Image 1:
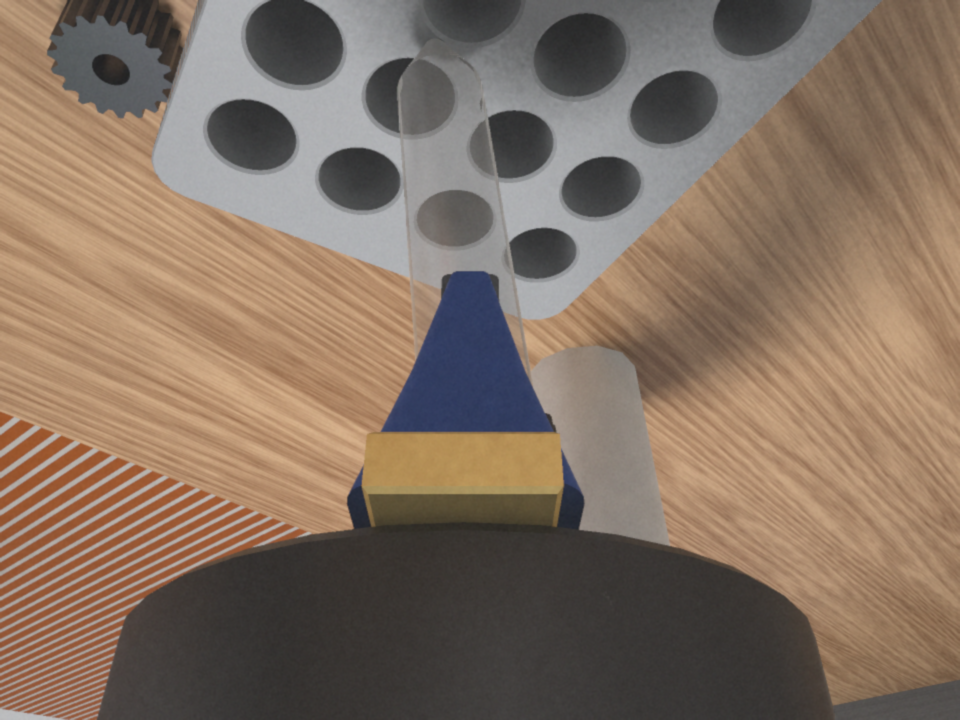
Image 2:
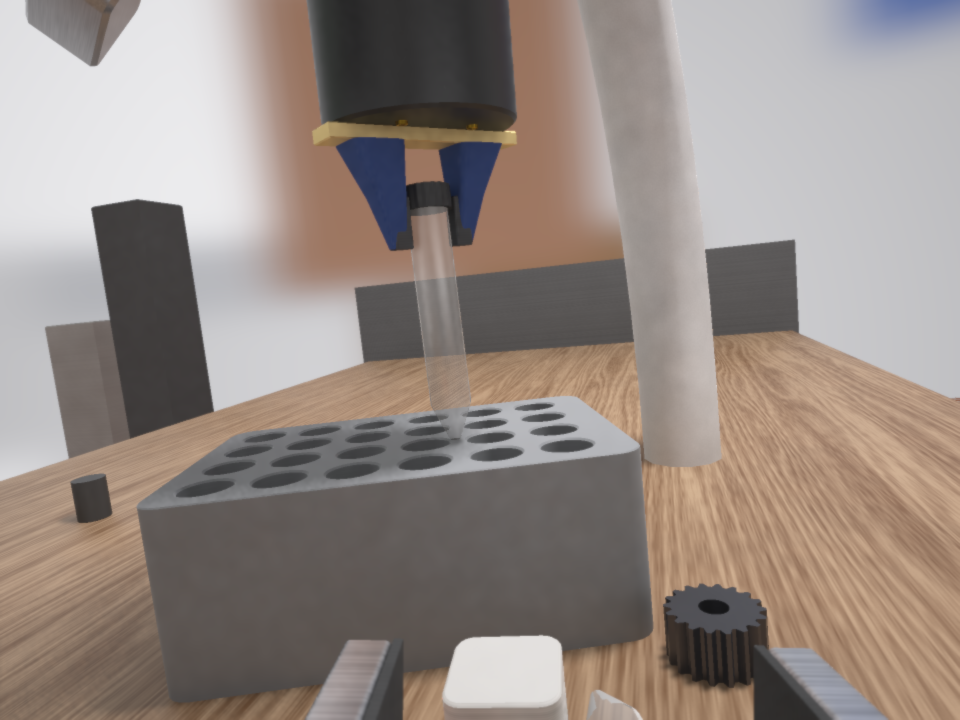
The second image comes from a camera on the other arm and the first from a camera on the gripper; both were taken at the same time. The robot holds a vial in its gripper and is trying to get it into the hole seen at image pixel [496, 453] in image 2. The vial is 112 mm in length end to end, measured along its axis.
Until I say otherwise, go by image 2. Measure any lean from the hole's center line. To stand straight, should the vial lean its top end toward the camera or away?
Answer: toward
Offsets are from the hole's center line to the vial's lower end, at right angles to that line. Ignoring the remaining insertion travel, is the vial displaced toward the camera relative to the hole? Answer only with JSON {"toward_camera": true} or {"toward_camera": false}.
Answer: {"toward_camera": false}
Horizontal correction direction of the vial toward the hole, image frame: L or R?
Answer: R
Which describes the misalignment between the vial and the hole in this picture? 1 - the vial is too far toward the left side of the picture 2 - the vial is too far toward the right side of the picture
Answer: 1
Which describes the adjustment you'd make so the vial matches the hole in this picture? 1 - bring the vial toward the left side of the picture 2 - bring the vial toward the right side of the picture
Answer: 2
